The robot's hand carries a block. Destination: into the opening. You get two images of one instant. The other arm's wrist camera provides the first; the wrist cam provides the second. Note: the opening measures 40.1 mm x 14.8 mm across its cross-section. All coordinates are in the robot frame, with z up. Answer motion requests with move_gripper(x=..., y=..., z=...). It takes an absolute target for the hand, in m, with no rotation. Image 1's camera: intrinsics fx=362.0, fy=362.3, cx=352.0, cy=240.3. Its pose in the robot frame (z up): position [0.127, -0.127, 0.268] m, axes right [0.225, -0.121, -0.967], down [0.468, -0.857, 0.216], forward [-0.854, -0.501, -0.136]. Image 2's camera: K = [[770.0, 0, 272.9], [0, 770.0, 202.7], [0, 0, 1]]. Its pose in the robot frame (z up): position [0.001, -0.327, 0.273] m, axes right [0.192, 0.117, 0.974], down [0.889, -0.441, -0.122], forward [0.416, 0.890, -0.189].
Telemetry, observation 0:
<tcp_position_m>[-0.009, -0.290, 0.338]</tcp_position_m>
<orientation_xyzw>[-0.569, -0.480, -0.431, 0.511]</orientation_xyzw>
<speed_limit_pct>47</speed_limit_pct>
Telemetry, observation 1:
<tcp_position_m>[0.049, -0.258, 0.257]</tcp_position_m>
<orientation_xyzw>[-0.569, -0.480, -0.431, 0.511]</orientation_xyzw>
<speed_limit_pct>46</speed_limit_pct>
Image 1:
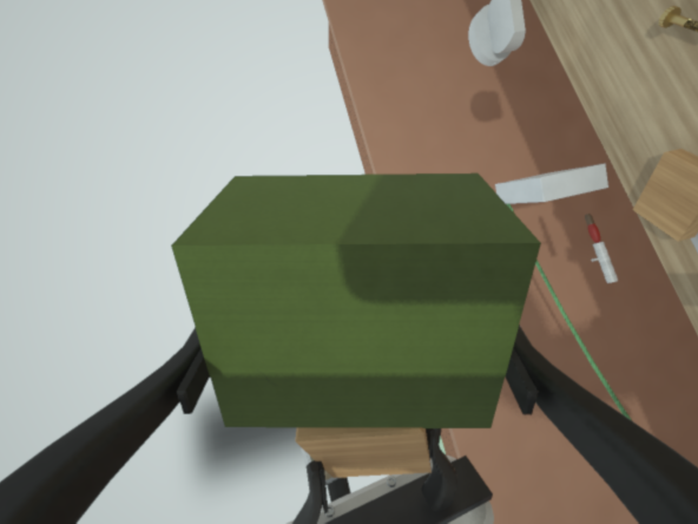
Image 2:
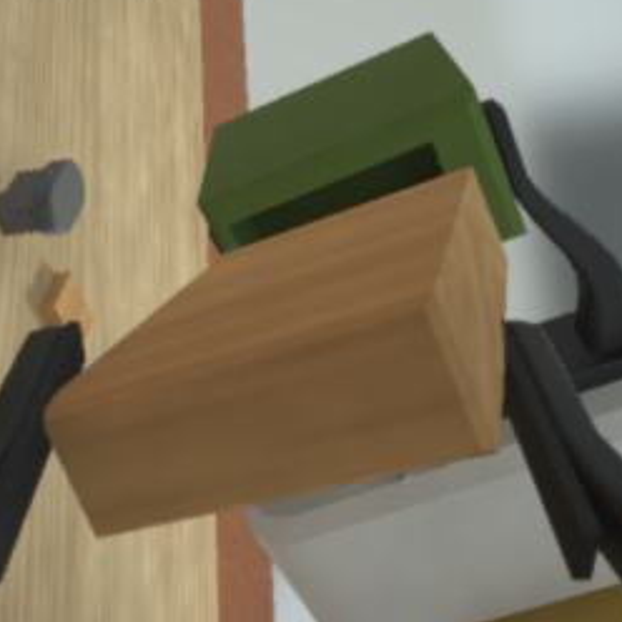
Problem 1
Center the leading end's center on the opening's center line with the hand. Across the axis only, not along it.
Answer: move_gripper(x=0.057, y=-0.258, z=0.255)
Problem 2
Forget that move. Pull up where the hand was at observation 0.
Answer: [-0.009, -0.290, 0.338]
